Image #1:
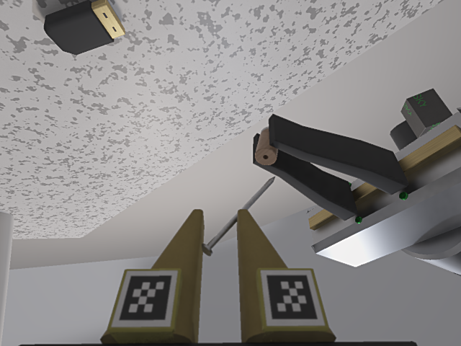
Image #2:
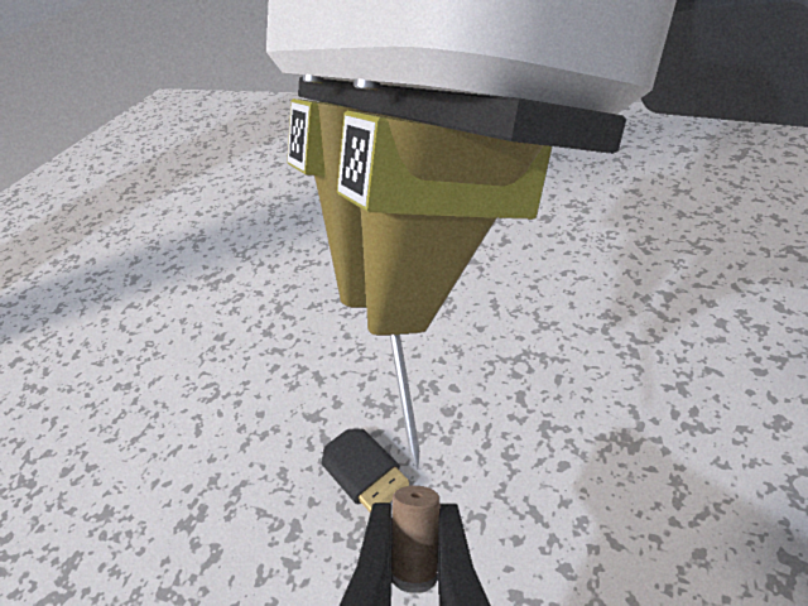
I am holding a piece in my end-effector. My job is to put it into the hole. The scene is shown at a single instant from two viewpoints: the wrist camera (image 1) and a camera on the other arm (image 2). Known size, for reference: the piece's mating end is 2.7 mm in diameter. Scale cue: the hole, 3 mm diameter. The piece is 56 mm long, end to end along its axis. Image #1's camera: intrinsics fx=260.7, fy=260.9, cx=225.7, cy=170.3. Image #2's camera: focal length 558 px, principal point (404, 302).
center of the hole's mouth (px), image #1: (265, 157)
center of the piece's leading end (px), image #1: (275, 176)
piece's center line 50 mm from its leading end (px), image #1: (214, 241)
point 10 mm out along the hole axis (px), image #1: (263, 168)
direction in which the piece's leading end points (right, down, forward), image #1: [0.61, -0.52, 0.59]
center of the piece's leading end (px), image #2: (417, 469)
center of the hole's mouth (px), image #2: (416, 495)
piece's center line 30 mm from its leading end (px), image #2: (397, 347)
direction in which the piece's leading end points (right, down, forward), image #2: [0.17, 0.95, -0.25]
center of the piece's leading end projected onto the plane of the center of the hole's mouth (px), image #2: (416, 510)
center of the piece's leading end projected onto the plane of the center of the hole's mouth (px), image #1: (277, 164)

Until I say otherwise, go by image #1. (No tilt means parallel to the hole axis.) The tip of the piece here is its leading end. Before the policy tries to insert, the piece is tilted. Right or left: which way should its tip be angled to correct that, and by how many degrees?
Left, 24 degrees

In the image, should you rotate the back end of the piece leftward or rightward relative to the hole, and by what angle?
Rightward, 24°

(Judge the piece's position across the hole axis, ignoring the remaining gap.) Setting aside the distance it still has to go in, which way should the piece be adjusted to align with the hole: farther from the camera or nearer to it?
Nearer

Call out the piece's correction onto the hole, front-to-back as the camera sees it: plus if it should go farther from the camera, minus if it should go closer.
-3.6 mm
